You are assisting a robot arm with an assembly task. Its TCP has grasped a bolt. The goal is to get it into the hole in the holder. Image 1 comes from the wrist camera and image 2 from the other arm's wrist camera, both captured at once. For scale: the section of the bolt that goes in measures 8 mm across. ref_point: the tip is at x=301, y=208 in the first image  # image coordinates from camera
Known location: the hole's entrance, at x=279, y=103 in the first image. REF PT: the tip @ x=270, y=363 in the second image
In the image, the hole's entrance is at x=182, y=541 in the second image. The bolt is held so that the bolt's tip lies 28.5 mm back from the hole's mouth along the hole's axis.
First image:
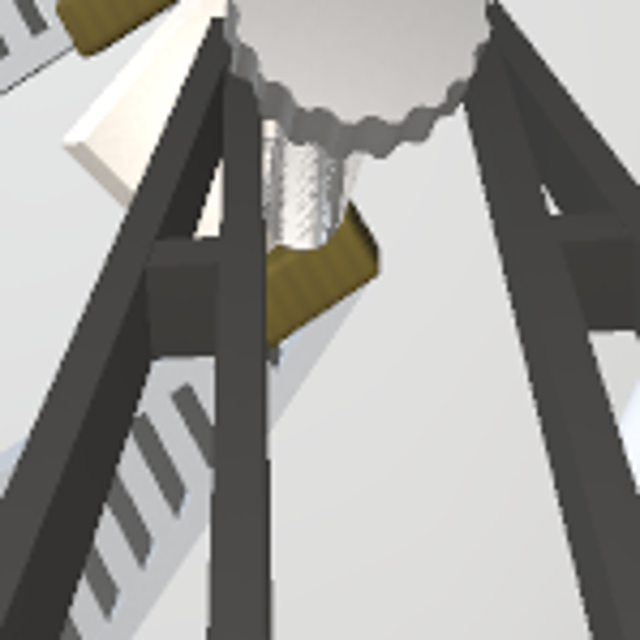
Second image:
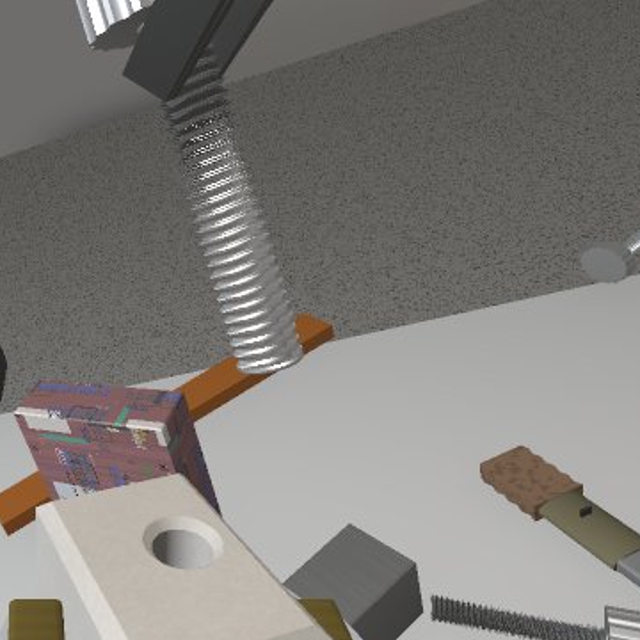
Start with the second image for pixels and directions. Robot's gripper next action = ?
Swing the bolt's rear end 19° right and 8° to the near side, pivoting on its tip. Move the bolt 9.4 mm left and 1.3 mm to the far side. Then slide it straight in.

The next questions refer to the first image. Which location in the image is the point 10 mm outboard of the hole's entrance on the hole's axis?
x=282, y=103

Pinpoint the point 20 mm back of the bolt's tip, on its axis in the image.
x=321, y=133

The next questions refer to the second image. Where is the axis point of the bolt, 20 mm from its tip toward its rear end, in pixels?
x=223, y=201

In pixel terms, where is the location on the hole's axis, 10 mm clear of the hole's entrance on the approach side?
x=185, y=479

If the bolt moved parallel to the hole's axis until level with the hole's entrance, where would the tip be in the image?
x=254, y=559

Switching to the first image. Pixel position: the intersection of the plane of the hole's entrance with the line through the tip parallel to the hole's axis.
x=289, y=193

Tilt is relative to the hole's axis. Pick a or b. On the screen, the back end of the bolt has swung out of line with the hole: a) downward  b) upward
b

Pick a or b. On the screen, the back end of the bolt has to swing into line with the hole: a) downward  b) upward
a
